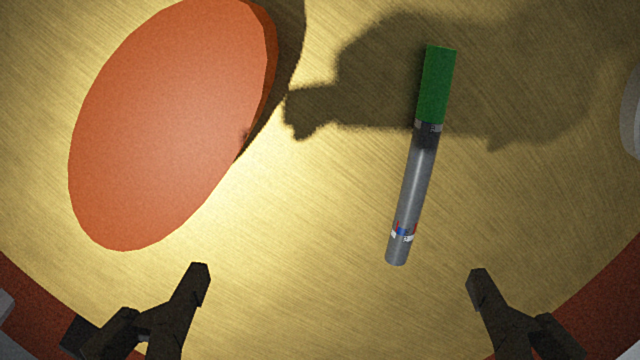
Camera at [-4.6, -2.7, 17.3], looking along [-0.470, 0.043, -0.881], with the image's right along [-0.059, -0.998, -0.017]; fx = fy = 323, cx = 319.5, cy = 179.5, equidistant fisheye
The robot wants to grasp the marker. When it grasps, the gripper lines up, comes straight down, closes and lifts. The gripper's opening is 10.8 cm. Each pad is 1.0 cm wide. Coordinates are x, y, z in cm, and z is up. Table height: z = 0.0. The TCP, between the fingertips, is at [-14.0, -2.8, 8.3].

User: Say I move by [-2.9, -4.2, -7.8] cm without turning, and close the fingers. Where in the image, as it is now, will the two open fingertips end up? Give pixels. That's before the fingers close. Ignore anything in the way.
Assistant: [319, 219] and [476, 221]

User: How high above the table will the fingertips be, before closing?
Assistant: 0.5 cm

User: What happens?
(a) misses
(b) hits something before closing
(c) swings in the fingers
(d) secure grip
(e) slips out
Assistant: d
